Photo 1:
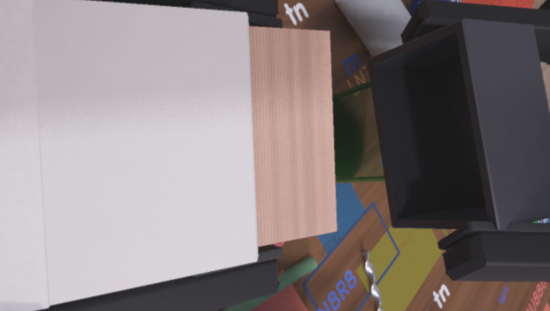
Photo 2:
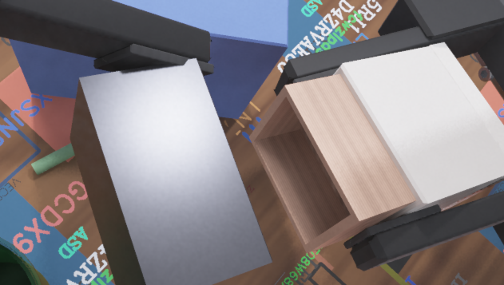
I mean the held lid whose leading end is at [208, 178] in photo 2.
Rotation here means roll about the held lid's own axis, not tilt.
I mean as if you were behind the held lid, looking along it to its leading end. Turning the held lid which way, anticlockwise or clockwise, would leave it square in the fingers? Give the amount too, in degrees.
17° clockwise
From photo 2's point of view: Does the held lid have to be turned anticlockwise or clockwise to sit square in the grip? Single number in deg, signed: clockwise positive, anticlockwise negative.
17
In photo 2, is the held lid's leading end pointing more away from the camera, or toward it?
Away
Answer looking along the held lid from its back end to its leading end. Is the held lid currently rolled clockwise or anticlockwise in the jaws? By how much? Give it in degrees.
17° anticlockwise
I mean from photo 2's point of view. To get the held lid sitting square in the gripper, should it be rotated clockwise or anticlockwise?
Clockwise
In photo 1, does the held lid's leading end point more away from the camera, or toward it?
Toward
